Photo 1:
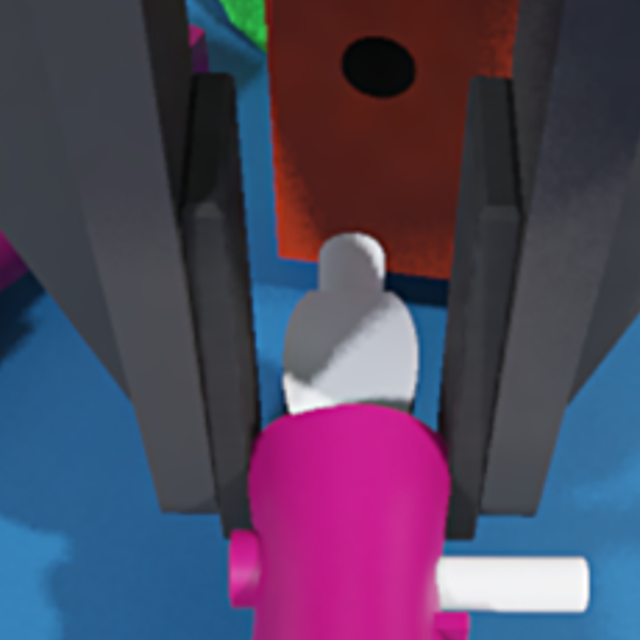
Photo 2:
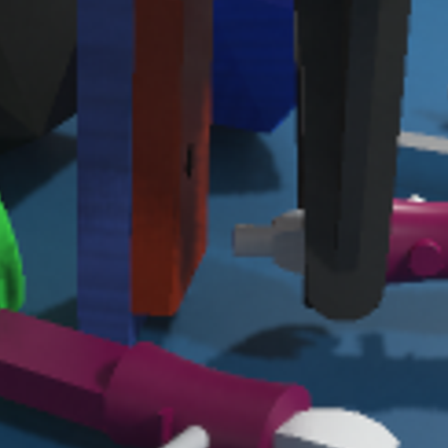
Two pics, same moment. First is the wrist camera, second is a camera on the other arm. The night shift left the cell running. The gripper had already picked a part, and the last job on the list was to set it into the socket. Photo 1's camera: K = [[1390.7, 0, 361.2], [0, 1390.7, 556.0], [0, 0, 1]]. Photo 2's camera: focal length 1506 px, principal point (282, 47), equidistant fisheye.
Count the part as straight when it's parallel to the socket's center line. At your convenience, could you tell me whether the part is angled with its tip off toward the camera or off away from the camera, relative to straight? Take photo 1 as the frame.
Away
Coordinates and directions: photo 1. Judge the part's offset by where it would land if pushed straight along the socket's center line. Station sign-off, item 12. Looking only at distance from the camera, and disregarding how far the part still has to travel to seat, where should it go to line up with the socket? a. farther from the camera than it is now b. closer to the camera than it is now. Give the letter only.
b
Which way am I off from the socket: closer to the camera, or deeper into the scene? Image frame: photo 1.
Deeper into the scene.
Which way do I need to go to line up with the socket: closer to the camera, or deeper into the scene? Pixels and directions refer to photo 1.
Closer to the camera.
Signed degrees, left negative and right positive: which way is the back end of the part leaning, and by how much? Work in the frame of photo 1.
+9°
